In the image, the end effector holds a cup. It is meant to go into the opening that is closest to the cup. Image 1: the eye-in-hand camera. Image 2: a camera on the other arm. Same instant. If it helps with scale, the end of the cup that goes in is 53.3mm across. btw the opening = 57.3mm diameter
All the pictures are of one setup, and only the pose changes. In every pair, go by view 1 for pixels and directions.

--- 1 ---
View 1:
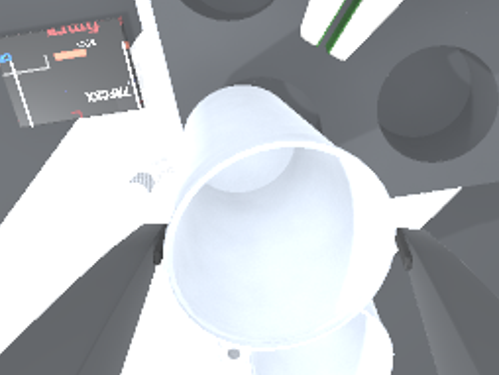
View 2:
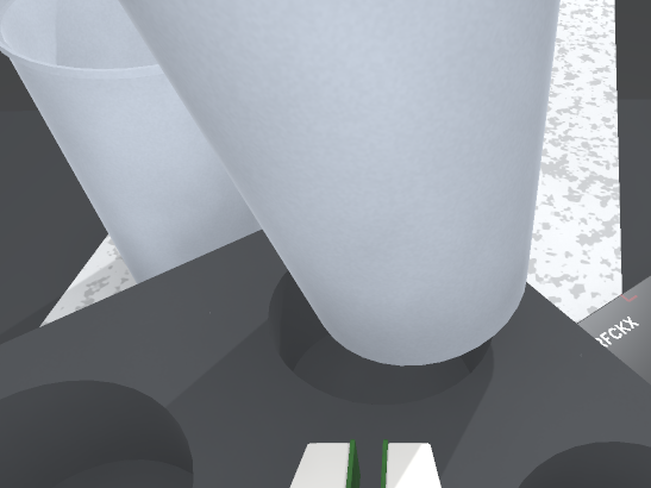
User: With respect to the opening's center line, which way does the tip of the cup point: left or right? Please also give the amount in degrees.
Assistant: Left, 12 deg
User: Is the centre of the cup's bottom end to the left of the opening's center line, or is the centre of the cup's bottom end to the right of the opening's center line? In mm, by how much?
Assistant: Left, 9.3 mm
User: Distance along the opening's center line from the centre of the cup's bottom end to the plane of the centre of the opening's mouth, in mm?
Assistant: 9.4 mm

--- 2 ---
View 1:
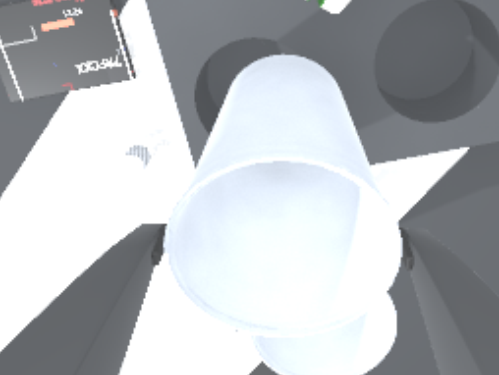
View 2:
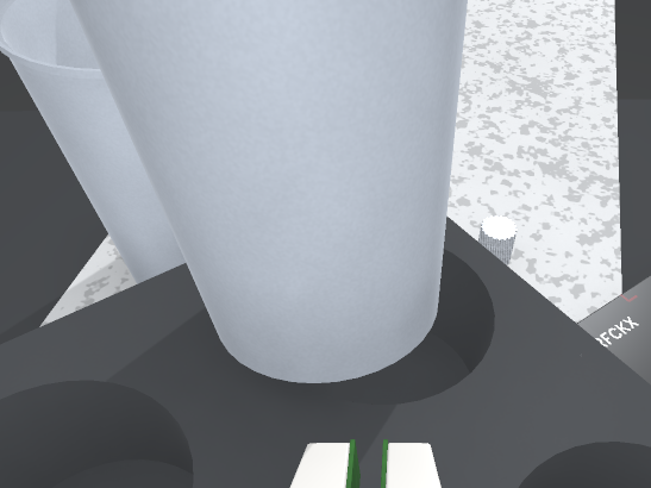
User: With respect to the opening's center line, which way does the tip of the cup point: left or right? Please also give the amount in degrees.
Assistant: Left, 1 deg
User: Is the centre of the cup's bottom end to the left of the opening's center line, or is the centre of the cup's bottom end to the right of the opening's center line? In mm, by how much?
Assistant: Right, 13.4 mm
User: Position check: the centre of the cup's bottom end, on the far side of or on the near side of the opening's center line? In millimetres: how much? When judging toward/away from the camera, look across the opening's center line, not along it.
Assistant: Far side, 1.7 mm
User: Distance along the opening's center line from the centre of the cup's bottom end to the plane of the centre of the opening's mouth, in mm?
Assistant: 5.7 mm

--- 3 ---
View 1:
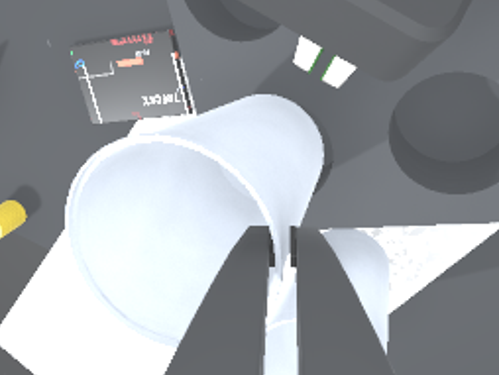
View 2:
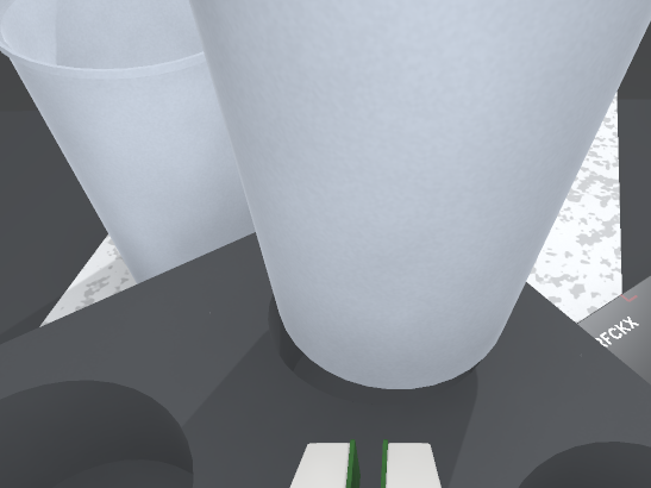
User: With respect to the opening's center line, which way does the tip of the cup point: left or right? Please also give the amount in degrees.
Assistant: 0 deg
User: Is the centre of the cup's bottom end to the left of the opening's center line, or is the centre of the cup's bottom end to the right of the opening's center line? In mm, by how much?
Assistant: Right, 0.1 mm
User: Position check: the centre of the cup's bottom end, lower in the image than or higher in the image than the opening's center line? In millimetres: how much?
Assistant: Higher, 6.3 mm
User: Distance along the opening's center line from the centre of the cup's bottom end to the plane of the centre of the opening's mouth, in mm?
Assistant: 13.6 mm
